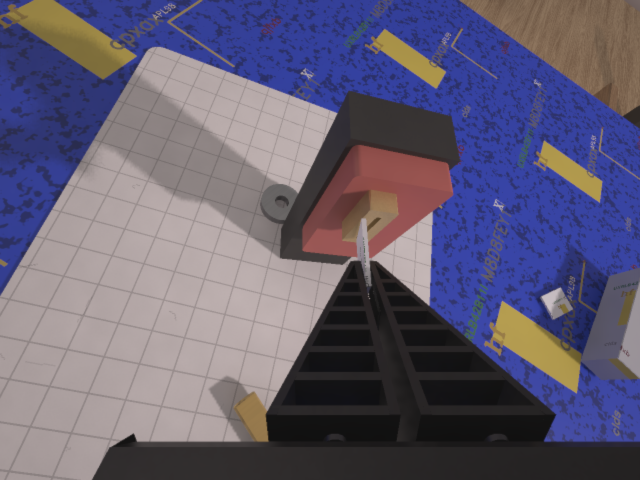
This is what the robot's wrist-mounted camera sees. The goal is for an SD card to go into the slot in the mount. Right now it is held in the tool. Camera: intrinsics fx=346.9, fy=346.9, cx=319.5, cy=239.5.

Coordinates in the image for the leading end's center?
(360,229)
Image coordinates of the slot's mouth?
(368,228)
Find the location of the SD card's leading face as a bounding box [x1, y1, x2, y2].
[356, 218, 366, 240]
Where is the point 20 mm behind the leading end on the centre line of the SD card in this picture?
(363,269)
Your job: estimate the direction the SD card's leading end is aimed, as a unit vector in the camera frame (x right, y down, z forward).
[-0.01, -0.91, 0.41]
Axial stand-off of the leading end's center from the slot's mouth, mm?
1.3 mm
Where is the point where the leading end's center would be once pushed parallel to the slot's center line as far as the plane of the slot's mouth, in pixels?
(360,227)
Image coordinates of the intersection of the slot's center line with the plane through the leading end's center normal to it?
(368,230)
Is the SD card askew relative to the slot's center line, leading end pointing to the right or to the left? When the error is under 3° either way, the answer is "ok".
ok
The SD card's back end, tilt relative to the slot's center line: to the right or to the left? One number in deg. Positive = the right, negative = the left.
1
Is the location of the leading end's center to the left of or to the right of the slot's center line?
Left
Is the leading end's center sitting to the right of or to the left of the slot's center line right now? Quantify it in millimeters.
Left, 3.5 mm
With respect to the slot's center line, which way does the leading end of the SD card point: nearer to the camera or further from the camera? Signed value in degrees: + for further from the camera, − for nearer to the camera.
1
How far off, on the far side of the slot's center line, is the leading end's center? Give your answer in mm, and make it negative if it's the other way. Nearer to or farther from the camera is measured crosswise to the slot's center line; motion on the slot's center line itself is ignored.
-1.7
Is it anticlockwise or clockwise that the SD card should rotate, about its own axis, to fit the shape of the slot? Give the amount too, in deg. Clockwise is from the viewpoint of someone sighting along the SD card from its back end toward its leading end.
Clockwise, 17°
